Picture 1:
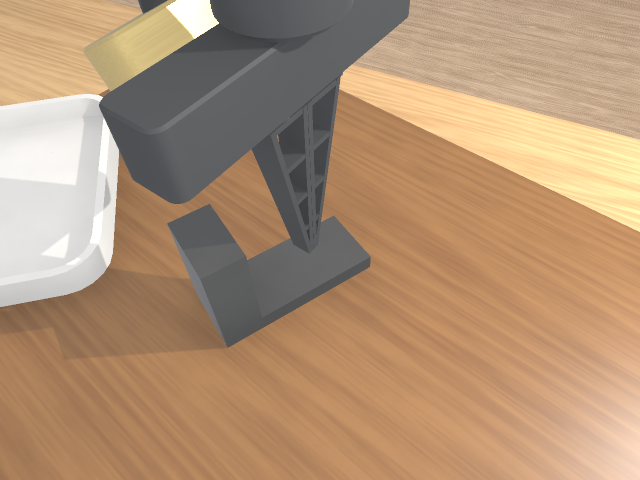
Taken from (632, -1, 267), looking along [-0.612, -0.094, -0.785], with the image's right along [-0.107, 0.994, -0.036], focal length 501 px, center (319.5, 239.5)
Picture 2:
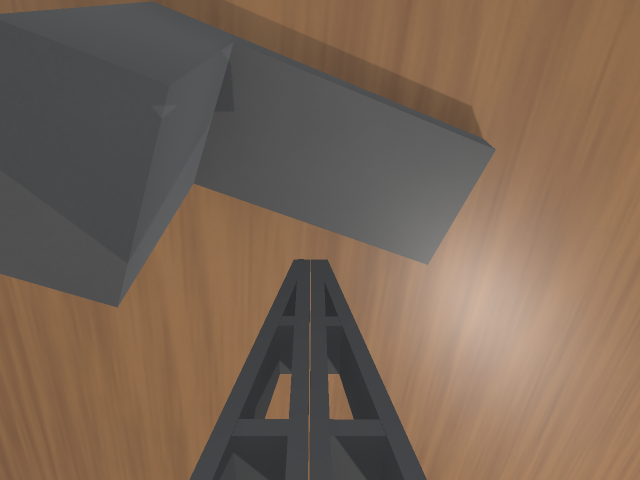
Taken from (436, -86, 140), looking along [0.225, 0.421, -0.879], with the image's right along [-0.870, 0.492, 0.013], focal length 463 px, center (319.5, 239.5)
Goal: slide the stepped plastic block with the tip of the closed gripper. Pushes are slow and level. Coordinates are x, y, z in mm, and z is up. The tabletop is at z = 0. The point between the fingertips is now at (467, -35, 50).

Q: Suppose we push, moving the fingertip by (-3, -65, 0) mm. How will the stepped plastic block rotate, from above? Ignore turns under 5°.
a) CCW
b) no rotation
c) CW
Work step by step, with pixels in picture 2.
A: The push goes from (310, 279) to (138, 0).
In picture 2, it goes mostly up.
The center of mass is at (220, 139). Projected to the push's height, it's at (199, 172).
The push's line passes right of the center of mass.
Pushing up, right of the center of mass, turns it counterclockwise.
Answer: a

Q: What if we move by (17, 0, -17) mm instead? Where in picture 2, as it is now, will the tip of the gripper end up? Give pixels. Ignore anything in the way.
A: (256, 271)

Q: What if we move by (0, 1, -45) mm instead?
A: (313, 204)

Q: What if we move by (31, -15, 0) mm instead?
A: (163, 286)

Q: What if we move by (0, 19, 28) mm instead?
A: (357, 428)

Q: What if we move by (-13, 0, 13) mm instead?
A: (364, 289)
